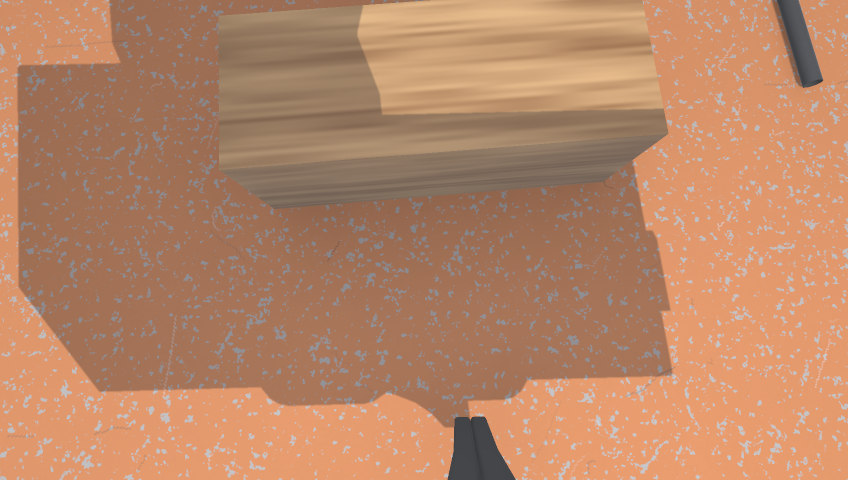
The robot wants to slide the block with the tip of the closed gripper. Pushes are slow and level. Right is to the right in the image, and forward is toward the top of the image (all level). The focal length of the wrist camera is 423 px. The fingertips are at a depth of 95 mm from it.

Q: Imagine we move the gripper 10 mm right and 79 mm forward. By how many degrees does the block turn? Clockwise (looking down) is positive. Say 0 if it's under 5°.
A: -27
